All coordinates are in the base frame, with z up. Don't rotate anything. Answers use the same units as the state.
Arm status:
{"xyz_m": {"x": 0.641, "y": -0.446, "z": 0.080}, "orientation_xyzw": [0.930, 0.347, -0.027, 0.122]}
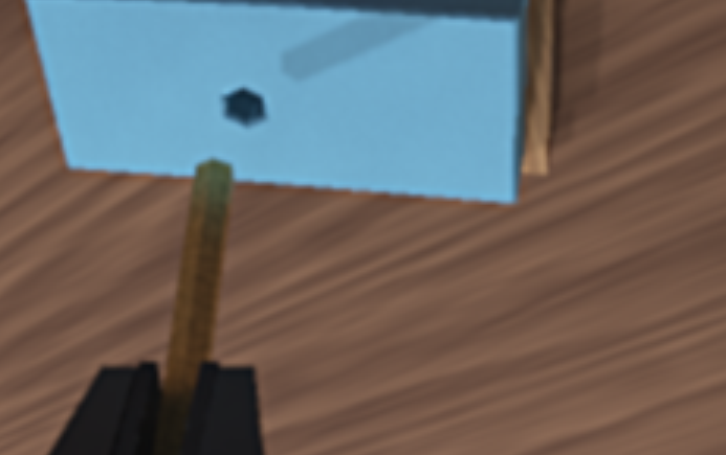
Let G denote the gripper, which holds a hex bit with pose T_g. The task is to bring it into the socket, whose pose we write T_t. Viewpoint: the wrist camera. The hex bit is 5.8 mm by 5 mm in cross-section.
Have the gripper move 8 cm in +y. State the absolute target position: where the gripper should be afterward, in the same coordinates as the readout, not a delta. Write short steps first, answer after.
Now at {"x": 0.641, "y": -0.446, "z": 0.080}
Move by {"x": 0.000, "y": 0.080, "z": 0.000}
x: 0.641 + 0.000 = 0.641
y: -0.446 + 0.080 = -0.366
z: 0.080 + 0.000 = 0.080
So: {"x": 0.641, "y": -0.366, "z": 0.080}
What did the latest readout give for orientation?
[0.930, 0.347, -0.027, 0.122]
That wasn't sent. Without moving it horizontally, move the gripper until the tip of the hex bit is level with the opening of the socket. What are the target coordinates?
{"x": 0.641, "y": -0.446, "z": 0.066}
